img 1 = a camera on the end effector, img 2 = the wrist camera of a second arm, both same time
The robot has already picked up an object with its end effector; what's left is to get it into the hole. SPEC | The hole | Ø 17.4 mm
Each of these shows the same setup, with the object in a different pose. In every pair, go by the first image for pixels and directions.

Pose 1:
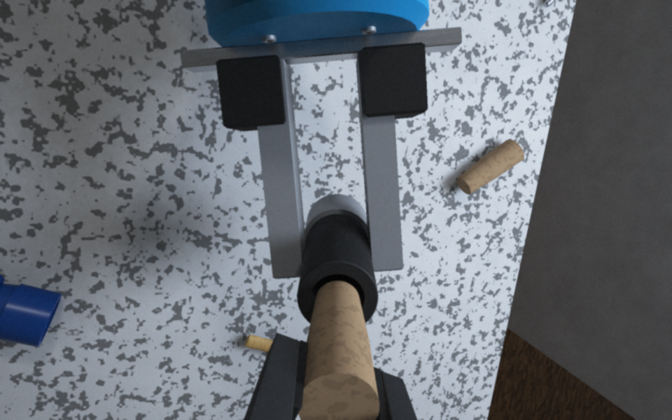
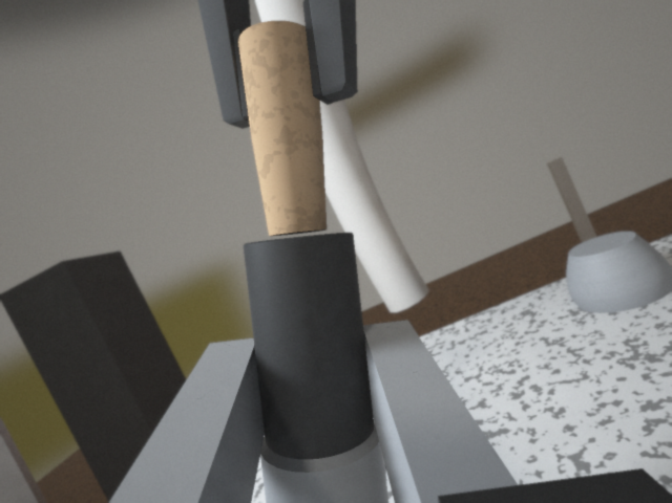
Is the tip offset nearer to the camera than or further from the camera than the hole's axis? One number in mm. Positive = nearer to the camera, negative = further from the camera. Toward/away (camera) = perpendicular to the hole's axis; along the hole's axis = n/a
0.0
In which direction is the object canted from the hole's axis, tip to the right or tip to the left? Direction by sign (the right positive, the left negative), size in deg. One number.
0
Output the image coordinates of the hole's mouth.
[337, 298]
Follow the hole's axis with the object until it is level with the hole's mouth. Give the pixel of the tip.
[337, 298]

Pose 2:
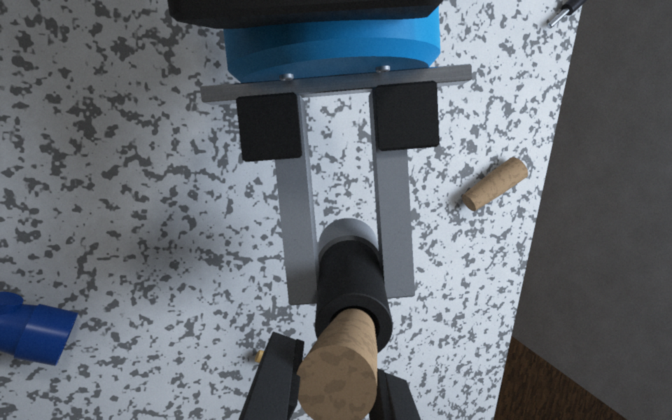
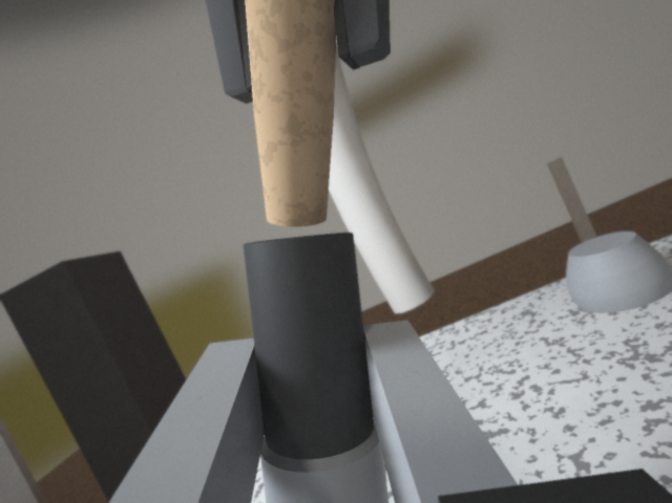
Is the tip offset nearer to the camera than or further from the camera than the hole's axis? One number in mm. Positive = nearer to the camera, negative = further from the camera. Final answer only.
2.4
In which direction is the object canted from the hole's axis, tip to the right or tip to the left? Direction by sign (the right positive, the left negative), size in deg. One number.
6
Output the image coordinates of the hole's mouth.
[353, 328]
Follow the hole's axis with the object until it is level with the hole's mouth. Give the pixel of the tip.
[352, 322]
